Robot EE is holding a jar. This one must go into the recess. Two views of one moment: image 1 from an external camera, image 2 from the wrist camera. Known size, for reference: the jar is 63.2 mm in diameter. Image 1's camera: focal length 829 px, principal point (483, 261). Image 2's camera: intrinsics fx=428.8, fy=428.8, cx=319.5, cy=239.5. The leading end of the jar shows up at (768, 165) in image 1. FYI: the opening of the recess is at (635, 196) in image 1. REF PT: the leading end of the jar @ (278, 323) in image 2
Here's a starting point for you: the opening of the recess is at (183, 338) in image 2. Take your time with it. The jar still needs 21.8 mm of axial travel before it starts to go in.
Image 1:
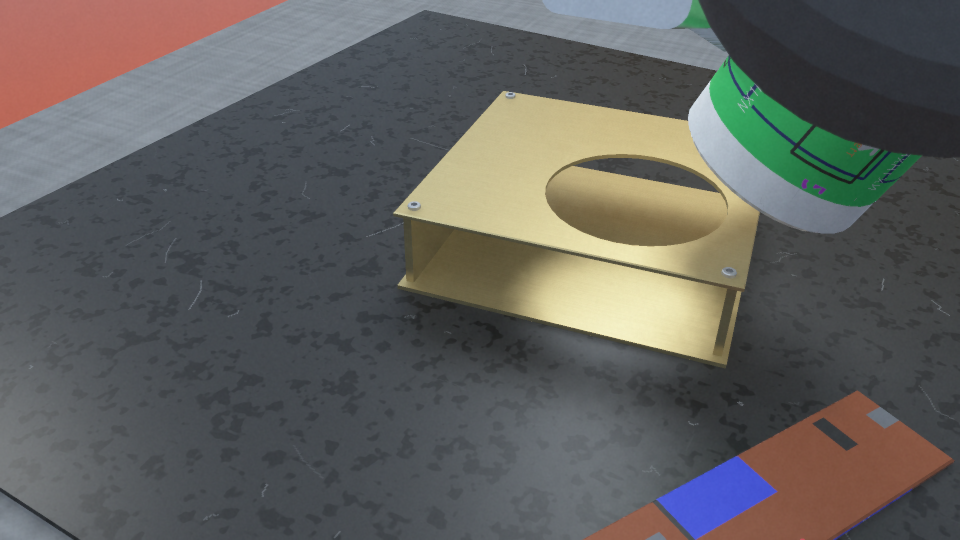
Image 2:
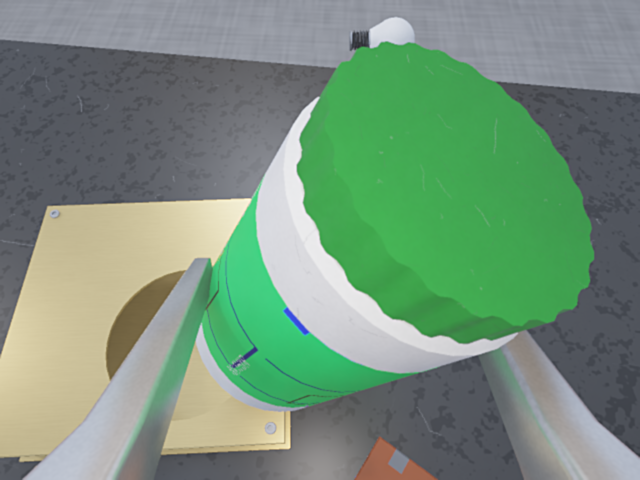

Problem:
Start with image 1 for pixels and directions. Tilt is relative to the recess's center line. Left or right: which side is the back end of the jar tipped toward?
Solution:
Right
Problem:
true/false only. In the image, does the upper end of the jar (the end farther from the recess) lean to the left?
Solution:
false
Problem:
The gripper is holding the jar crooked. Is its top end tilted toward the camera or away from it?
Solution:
toward
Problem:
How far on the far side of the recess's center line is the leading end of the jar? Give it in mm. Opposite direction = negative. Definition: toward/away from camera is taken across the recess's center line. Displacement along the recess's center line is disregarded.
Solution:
-4.9
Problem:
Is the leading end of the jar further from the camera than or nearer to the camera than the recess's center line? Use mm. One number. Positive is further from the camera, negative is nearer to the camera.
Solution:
-4.9
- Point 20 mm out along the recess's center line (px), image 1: (642, 145)
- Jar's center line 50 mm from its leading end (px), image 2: (337, 274)
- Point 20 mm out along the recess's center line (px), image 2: (169, 323)
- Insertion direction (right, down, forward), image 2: [0.00, 0.48, 0.88]
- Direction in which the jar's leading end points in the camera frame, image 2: [-0.42, 0.43, 0.80]
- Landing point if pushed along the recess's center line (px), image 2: (282, 339)
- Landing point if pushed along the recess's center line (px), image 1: (755, 222)
